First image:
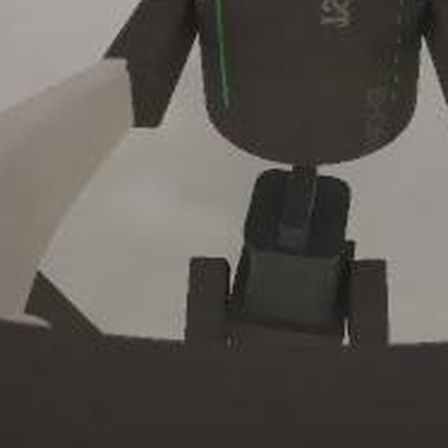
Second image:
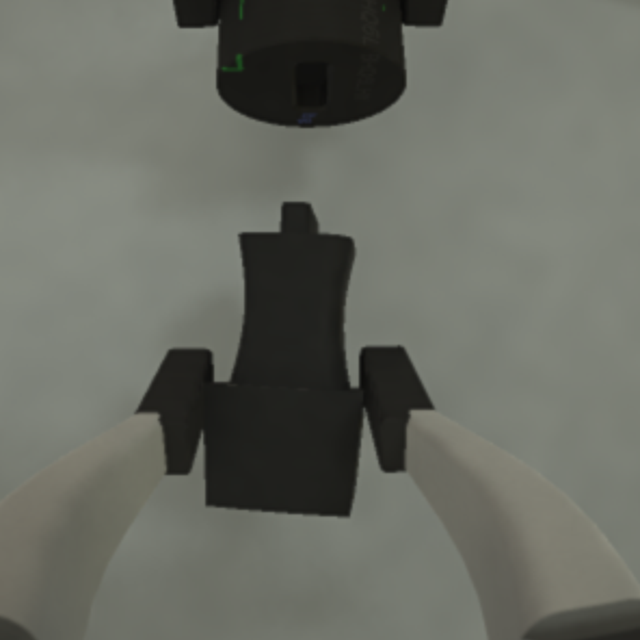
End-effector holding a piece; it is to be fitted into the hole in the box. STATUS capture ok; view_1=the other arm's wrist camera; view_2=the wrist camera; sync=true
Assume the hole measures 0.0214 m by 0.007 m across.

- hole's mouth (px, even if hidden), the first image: [310, 96]
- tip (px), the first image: [299, 194]
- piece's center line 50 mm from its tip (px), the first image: [290, 312]
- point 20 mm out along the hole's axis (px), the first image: [311, 171]
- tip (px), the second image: [301, 213]
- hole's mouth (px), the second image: [311, 88]
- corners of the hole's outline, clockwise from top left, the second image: [295, 64], [330, 63], [326, 110], [295, 110]
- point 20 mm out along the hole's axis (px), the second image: [313, 177]
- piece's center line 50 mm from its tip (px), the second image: [288, 468]
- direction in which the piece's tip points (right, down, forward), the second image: [0.05, -0.98, 0.18]
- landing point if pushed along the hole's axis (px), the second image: [299, 89]
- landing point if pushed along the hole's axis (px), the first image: [297, 94]
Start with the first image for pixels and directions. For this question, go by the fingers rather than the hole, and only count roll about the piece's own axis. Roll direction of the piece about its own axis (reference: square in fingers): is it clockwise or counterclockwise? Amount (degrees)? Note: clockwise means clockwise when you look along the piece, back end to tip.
counterclockwise, 7°
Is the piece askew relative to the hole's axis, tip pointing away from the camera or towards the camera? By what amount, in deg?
towards, 5°
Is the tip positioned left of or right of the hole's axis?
left
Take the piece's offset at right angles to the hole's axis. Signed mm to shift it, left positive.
-2.5 mm
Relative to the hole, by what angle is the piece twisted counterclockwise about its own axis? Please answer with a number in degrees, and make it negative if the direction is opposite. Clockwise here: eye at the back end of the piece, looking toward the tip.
+7
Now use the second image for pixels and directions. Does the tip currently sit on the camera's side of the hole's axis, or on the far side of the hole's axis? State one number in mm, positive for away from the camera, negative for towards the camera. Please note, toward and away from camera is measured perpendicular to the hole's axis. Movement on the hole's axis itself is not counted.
+0.4
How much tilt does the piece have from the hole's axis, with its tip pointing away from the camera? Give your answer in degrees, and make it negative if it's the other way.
-4
